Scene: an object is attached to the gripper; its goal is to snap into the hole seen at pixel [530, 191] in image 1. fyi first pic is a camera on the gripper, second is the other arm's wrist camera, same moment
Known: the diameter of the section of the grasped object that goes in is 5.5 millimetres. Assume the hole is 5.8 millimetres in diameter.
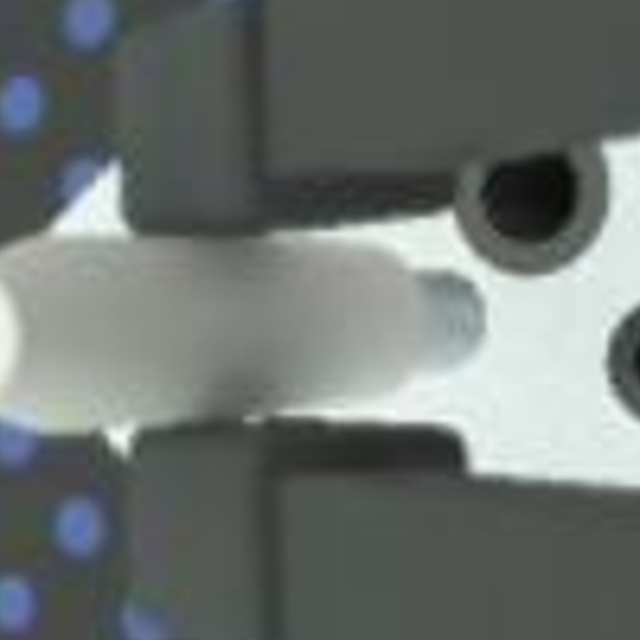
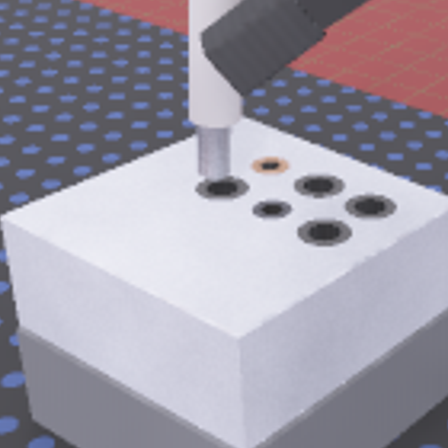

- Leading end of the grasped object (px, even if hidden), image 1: [445, 320]
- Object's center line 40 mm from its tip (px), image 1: [27, 334]
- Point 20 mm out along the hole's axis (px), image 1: [333, 181]
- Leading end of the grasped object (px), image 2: [213, 175]
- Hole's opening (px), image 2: [222, 188]
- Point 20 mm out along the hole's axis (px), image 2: [216, 85]
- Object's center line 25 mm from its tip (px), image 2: [215, 37]
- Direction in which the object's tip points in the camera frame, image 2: [-0.15, 0.86, 0.49]
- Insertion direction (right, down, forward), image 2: [-0.08, 0.86, 0.50]
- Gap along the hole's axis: 6.3 mm
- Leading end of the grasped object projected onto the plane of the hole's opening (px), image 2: [215, 207]
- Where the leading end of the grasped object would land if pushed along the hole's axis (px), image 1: [503, 319]
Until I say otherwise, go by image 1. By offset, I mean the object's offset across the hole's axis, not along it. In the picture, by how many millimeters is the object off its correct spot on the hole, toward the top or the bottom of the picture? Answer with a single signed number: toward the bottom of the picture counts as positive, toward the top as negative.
+7.0 mm
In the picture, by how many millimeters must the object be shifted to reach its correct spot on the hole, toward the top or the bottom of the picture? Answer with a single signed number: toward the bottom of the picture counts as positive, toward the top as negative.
-7.0 mm
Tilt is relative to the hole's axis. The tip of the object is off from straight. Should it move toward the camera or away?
toward
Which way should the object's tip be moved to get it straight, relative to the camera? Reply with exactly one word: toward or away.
toward
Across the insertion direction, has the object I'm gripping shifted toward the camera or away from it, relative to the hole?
It has shifted away from the camera.
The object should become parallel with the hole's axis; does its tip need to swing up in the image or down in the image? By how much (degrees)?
0°
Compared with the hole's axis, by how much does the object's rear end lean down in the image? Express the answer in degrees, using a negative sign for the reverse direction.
0
